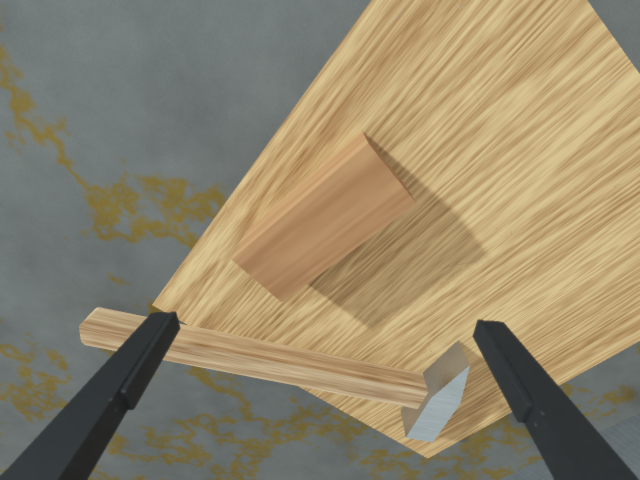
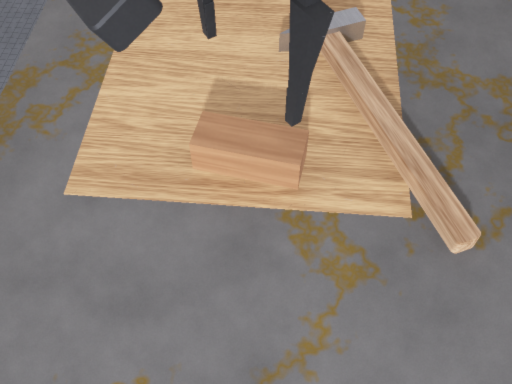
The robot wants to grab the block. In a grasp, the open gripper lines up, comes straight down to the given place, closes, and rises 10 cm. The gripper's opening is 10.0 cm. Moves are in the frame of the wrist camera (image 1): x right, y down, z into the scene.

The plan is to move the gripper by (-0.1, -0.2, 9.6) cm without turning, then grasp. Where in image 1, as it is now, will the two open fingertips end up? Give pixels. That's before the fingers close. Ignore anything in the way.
(243, 278) and (400, 282)

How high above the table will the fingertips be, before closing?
0.9 cm

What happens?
A finger catches its edge, and pushes it aside.

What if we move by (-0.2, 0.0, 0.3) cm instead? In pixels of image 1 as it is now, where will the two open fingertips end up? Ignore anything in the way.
(176, 317) and (462, 324)

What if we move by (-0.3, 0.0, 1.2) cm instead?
(184, 311) and (450, 318)

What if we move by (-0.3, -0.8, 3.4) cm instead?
(204, 283) and (430, 289)
